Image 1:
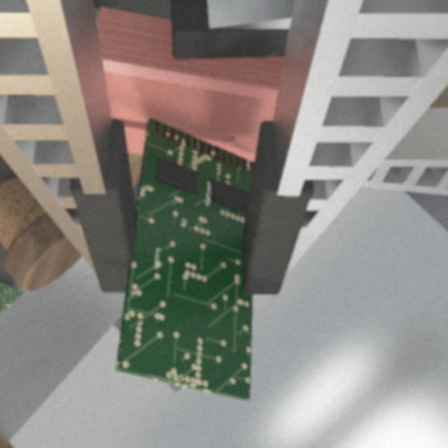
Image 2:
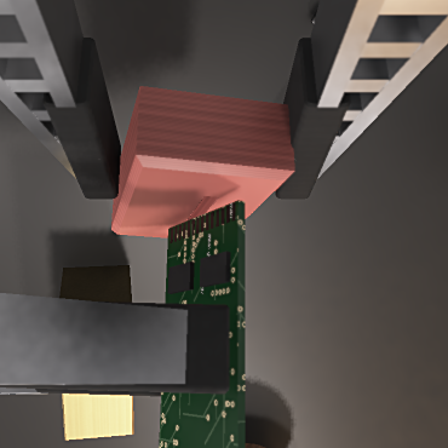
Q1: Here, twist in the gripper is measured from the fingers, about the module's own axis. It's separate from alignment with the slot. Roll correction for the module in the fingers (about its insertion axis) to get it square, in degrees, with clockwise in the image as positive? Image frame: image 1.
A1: -31°
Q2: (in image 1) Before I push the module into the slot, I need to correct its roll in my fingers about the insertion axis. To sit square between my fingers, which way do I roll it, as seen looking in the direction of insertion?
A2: Counterclockwise
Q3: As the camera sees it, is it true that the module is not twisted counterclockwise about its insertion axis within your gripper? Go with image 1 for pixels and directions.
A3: Yes
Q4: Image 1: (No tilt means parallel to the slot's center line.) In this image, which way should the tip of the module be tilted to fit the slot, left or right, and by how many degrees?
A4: Left, 3 degrees
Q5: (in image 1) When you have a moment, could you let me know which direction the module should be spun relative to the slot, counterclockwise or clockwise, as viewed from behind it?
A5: Counterclockwise
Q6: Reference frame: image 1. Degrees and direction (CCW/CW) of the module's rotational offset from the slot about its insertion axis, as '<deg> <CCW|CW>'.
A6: 18 CW
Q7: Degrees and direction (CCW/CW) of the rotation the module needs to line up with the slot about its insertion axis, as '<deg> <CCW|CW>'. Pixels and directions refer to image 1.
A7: 18 CCW
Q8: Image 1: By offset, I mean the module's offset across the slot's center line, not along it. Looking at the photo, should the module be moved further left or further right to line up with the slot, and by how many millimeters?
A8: Further left, 8 mm
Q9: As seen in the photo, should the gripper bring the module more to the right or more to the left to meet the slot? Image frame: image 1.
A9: It should bring it more to the left.
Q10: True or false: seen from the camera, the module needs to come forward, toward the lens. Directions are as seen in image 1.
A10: True
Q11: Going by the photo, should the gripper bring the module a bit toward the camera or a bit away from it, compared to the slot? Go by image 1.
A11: A bit toward the camera, 2 mm.
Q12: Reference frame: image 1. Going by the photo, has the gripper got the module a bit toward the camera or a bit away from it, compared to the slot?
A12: A bit away from the camera, 2 mm.
